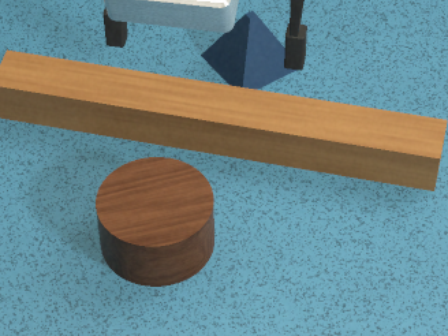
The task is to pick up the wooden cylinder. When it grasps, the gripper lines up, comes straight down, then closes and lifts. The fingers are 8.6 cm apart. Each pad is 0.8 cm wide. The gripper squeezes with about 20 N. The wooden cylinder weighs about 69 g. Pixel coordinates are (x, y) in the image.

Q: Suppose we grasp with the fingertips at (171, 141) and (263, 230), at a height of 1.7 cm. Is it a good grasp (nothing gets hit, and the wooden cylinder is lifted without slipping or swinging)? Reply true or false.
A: false
